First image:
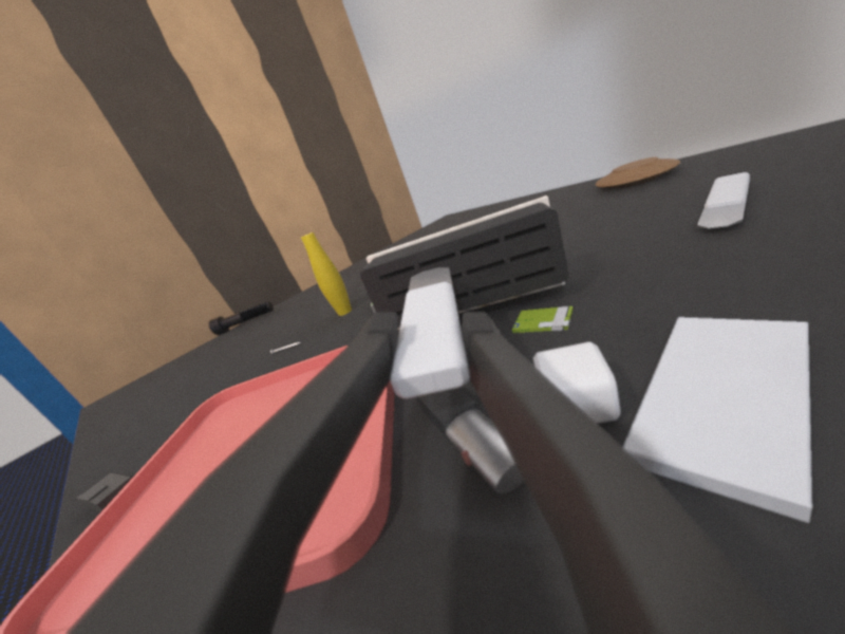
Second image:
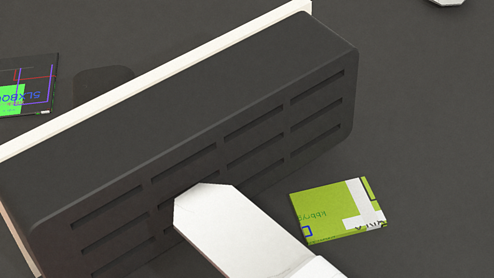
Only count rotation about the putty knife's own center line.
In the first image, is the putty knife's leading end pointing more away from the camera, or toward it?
away
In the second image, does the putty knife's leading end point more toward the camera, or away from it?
away
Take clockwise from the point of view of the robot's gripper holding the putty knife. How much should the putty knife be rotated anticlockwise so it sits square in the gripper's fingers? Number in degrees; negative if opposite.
-15
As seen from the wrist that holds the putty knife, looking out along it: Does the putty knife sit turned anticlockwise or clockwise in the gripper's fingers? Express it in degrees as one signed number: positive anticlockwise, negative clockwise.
15
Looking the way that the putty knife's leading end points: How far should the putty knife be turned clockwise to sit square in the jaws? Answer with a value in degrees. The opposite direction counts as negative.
15
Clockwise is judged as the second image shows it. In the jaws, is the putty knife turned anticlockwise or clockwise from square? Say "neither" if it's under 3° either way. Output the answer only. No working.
anticlockwise
